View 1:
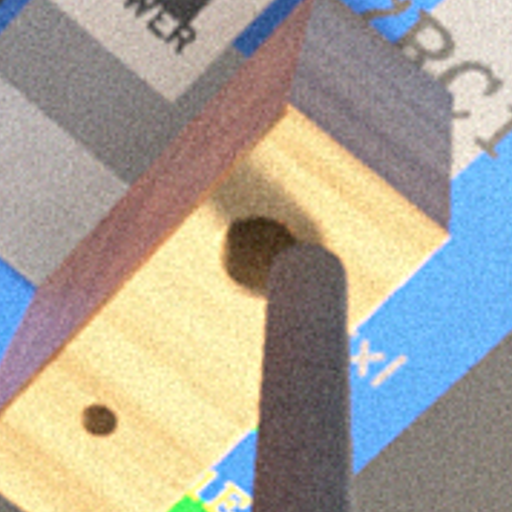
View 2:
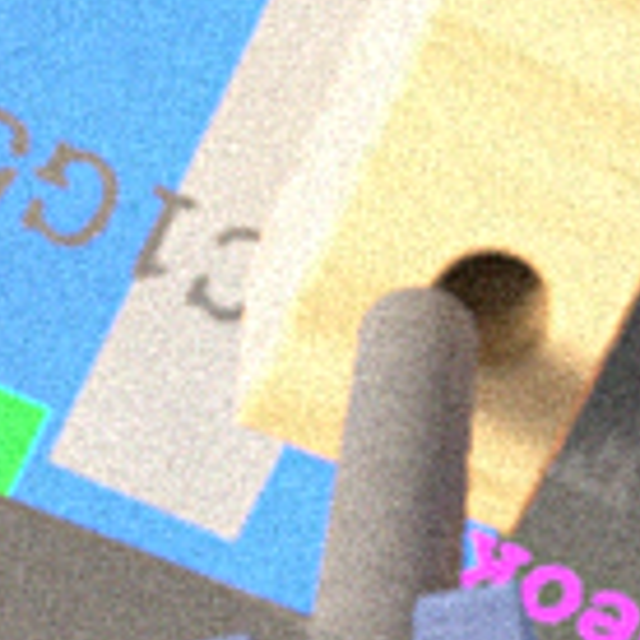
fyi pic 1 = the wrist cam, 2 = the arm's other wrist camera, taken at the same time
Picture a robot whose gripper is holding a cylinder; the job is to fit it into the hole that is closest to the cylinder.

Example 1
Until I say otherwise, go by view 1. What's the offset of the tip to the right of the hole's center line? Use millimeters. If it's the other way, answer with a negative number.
+8
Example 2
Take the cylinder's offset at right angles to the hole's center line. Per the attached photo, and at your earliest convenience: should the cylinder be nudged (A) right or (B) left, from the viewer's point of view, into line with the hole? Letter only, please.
B
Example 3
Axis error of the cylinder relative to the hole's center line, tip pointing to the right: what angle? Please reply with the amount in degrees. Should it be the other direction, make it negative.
-4
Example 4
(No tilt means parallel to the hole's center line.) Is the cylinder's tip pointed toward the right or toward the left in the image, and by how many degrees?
Toward the left, 4°
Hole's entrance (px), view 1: [259, 257]
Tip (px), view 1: [307, 280]
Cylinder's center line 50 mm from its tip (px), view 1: [302, 492]
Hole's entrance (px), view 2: [492, 313]
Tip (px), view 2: [417, 341]
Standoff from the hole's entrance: 4 mm
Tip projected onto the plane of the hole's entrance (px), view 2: [416, 326]
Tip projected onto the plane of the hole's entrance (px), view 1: [310, 264]
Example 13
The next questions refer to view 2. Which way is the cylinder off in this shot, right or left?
It's off to the left.
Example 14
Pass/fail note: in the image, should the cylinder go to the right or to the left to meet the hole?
To the right
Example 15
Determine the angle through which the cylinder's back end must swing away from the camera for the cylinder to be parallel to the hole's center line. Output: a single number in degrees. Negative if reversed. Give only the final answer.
-3
